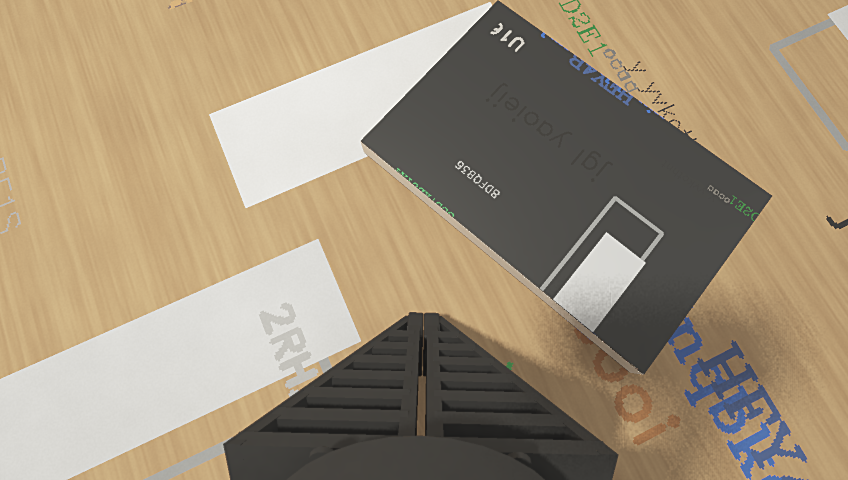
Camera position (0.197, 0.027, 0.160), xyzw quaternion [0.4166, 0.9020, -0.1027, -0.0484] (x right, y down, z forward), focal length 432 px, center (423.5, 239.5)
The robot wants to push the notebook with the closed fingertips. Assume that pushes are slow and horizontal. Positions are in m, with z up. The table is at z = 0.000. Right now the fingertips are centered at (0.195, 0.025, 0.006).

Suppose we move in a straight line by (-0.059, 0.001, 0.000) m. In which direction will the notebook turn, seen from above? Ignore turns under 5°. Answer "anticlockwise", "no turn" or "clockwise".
no turn

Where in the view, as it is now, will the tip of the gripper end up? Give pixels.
(529, 209)

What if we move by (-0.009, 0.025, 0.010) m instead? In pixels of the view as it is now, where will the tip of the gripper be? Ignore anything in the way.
(499, 360)

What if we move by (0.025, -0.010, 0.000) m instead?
(354, 368)
